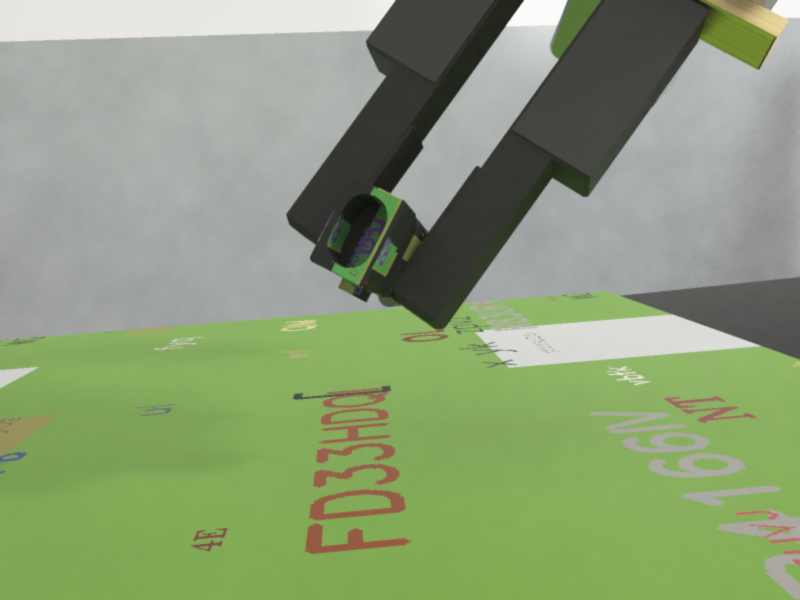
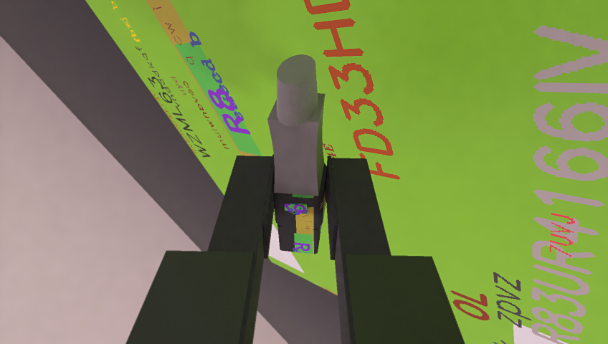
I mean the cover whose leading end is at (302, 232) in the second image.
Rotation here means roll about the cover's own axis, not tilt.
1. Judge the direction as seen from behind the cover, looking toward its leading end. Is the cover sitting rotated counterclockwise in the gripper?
no
